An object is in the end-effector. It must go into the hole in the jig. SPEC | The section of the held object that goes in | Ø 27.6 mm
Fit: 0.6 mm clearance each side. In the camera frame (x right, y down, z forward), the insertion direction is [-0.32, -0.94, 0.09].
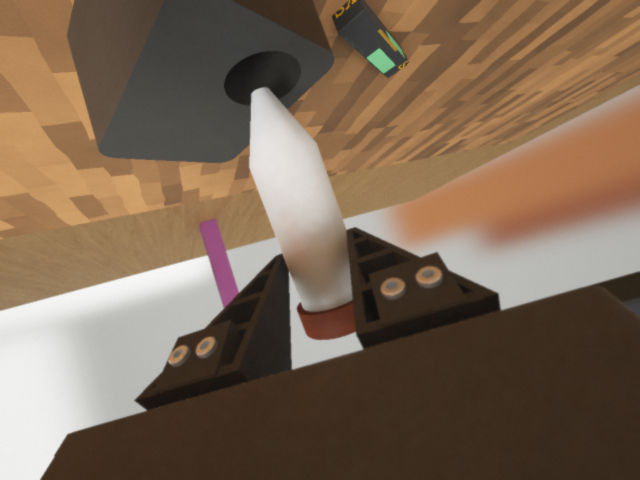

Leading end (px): [260, 91]
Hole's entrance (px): [263, 81]
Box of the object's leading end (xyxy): [251, 87, 268, 96]
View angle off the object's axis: 71 degrees
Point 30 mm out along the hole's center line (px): [289, 156]

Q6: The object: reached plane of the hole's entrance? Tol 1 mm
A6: Yes
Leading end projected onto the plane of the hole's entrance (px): [259, 89]
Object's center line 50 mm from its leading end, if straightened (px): [302, 216]
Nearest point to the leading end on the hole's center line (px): [264, 83]

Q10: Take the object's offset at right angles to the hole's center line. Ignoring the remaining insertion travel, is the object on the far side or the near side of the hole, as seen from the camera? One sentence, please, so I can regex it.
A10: It is on the far side.

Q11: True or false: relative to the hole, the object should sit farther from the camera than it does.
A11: False

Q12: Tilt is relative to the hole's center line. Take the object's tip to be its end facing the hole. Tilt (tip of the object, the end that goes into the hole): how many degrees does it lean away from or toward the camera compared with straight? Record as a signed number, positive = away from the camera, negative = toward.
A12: -14°

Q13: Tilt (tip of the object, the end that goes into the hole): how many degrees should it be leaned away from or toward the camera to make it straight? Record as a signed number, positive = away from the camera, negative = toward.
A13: 14°

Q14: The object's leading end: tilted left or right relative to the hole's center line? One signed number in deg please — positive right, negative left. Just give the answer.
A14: -1

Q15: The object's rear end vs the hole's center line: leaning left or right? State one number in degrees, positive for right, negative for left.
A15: 1
